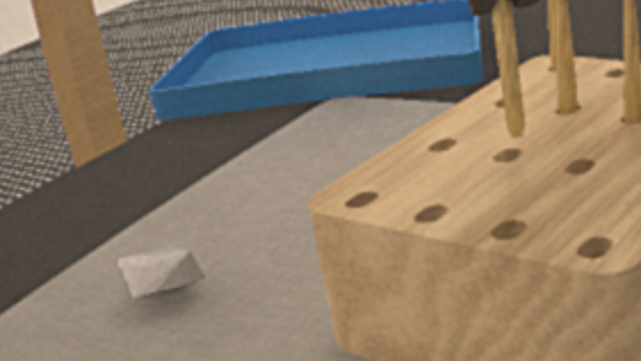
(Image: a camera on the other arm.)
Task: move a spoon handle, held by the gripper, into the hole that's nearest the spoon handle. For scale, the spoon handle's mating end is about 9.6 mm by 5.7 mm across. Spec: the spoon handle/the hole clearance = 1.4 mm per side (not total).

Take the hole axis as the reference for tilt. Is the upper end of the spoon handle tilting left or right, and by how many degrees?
Left, 2 degrees

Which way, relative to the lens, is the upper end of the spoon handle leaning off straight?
Away from the lens

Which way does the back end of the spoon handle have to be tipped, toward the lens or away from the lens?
Toward the lens

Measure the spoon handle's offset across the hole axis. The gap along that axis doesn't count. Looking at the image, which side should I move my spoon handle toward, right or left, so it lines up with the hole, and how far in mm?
Left, 3.6 mm

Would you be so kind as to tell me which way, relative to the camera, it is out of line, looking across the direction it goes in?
Toward the camera

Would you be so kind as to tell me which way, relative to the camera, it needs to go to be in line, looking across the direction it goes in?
Away from the camera

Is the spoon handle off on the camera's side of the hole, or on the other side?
the camera's side
